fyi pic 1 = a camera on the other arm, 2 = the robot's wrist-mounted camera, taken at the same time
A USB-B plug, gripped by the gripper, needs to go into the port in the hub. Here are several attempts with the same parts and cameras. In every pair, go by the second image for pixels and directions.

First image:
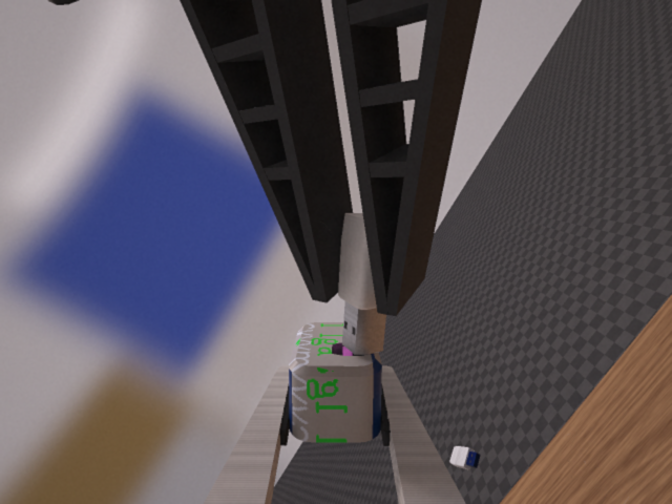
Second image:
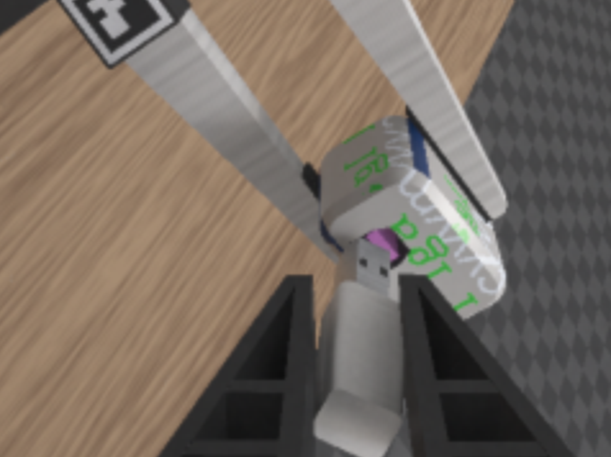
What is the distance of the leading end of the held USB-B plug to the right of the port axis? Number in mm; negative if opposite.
-3

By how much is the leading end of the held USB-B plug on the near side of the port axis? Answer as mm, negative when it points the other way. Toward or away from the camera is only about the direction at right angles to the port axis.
-1
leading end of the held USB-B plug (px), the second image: (365, 259)

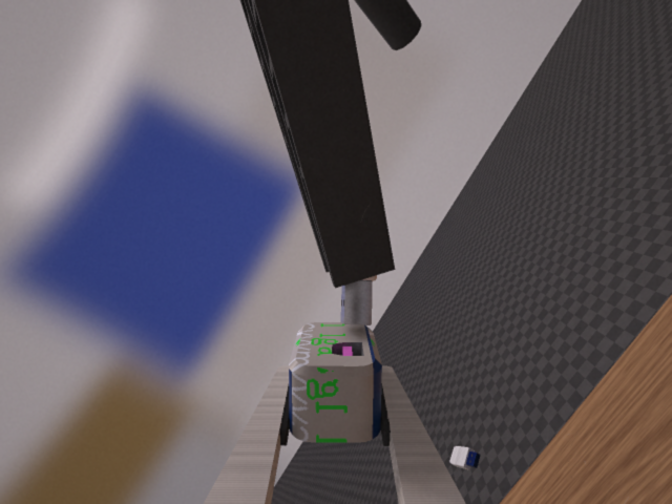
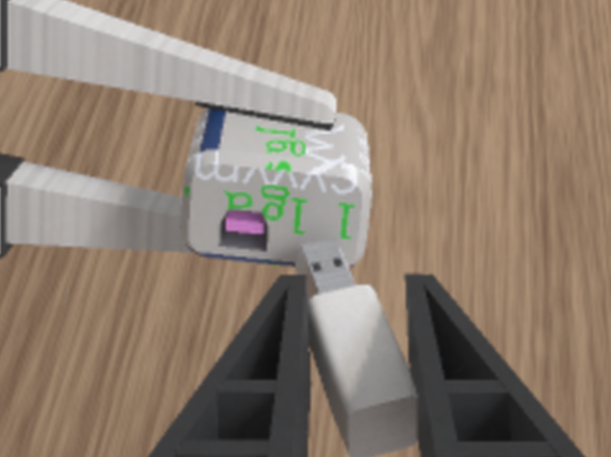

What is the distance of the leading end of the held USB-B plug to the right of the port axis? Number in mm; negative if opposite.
13

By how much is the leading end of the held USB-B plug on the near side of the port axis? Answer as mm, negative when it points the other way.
-3
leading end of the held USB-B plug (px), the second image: (318, 257)

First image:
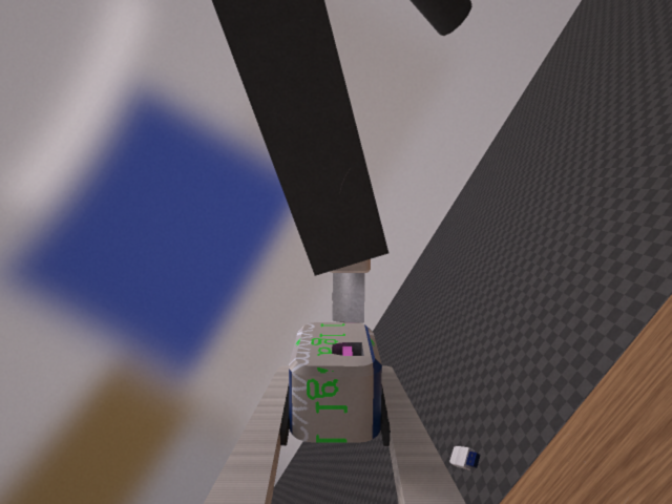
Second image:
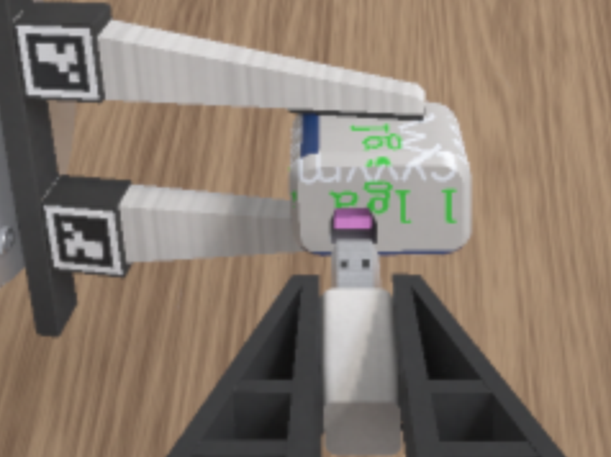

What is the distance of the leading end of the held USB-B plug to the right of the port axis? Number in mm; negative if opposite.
0

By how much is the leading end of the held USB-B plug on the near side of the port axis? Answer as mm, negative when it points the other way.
0
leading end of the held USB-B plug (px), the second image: (354, 257)

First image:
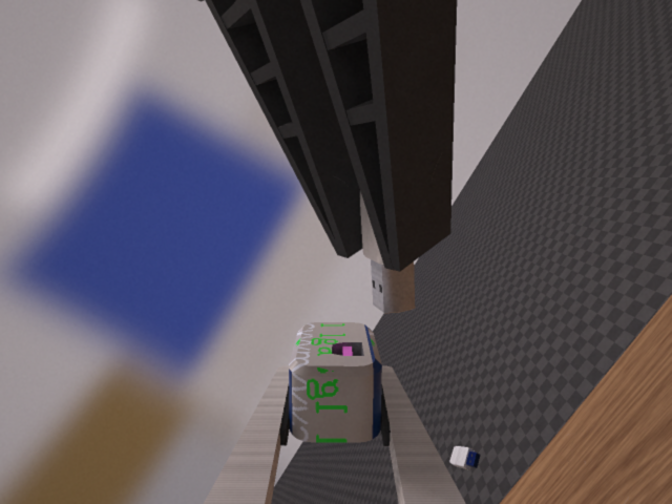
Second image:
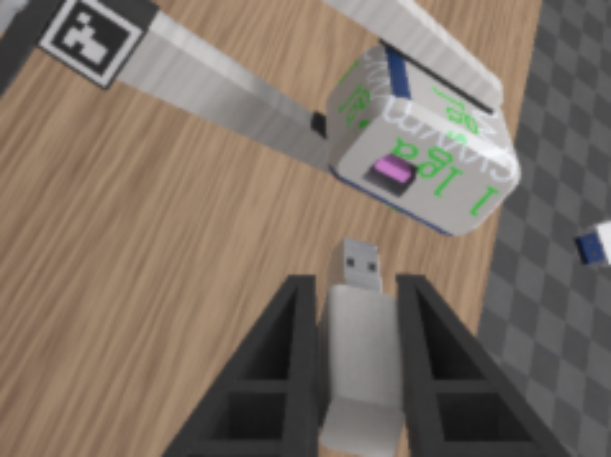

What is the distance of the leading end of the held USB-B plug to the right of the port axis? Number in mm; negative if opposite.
-8

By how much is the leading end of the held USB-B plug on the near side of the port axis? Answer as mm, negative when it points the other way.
-7
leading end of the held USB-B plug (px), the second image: (354, 257)

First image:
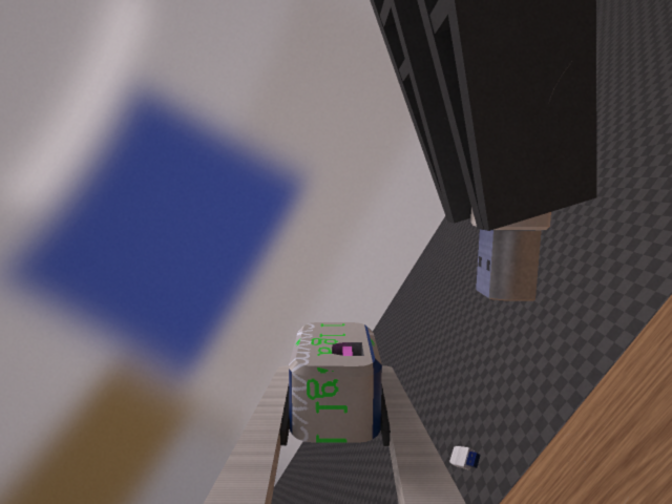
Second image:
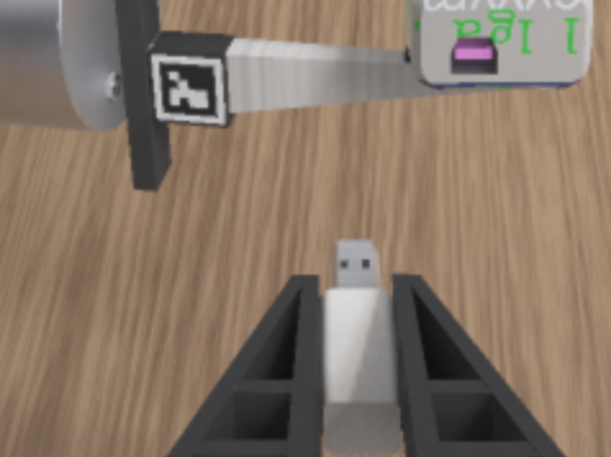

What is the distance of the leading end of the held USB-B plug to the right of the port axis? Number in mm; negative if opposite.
-26

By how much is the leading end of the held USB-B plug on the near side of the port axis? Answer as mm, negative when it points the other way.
-23
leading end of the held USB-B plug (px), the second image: (354, 257)

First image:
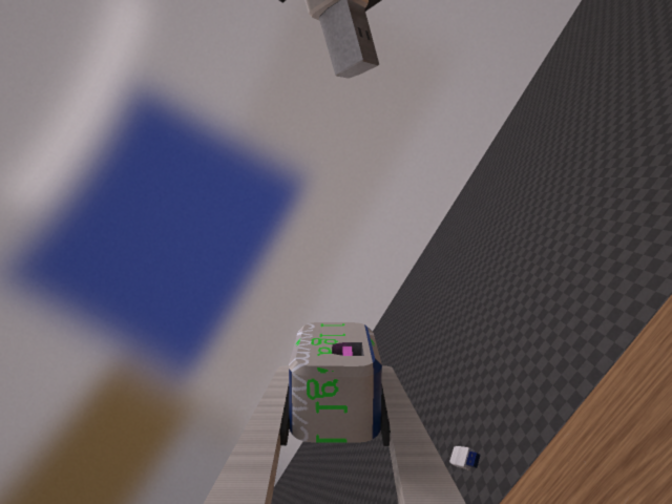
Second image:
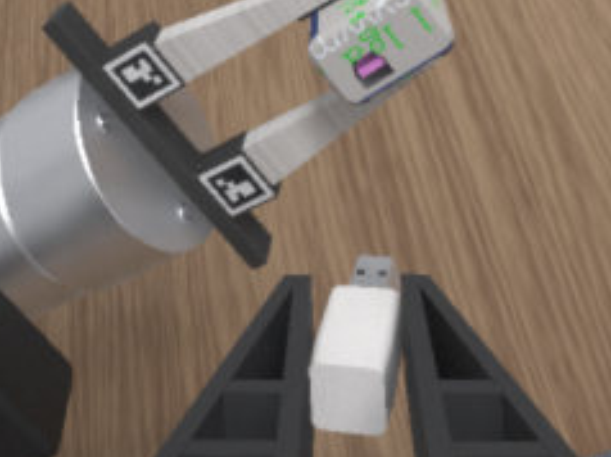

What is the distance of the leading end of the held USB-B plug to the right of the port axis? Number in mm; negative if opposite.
-3

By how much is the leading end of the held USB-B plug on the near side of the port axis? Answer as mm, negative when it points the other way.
-3
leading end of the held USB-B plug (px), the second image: (377, 277)
